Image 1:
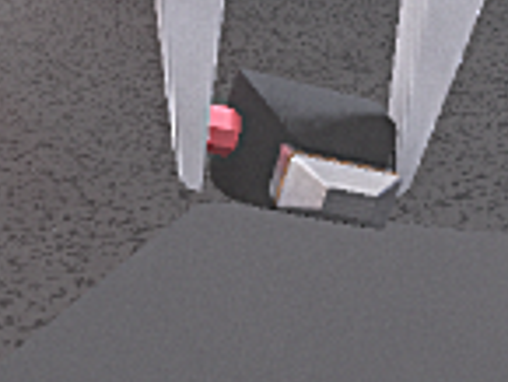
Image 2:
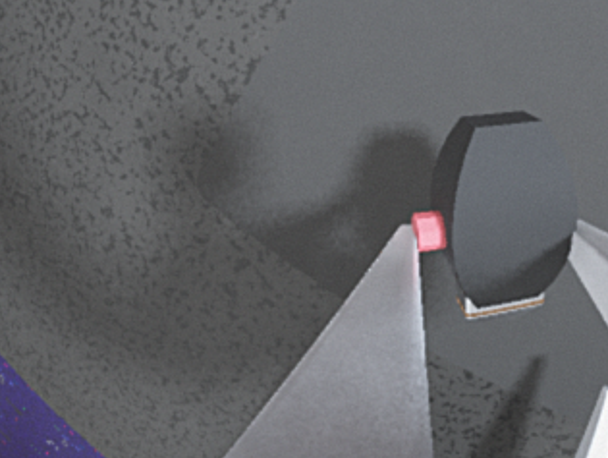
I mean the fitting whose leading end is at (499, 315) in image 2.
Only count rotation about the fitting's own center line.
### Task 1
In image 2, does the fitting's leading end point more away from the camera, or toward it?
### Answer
away
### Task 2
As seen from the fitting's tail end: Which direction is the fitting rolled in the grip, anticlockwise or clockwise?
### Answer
anticlockwise
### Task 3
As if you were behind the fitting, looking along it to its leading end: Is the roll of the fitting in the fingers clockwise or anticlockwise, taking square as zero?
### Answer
anticlockwise
